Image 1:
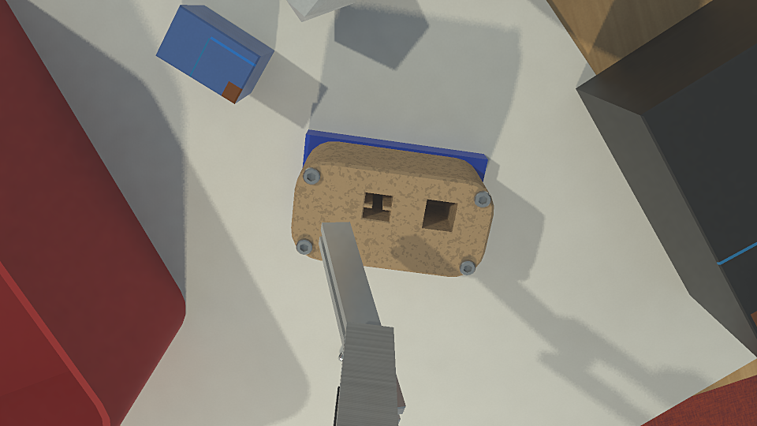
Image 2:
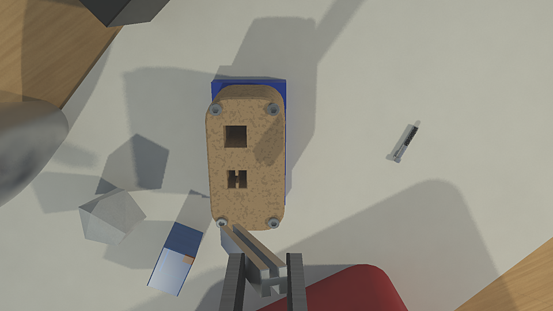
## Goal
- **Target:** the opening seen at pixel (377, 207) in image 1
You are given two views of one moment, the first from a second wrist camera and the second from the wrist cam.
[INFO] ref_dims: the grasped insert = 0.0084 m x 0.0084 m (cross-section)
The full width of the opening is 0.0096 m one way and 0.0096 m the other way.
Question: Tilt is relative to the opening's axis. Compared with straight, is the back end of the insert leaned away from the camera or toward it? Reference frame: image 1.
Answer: Away from the camera
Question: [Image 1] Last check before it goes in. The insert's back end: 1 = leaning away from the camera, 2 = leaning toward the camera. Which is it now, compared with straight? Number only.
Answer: 1
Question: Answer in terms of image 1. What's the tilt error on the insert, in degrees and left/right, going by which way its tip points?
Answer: 16° left
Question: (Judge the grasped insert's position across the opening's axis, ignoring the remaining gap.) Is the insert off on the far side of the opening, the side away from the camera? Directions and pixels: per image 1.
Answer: No
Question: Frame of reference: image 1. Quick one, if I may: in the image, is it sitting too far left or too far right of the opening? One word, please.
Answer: left
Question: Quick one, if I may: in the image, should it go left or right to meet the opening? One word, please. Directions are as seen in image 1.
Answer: right
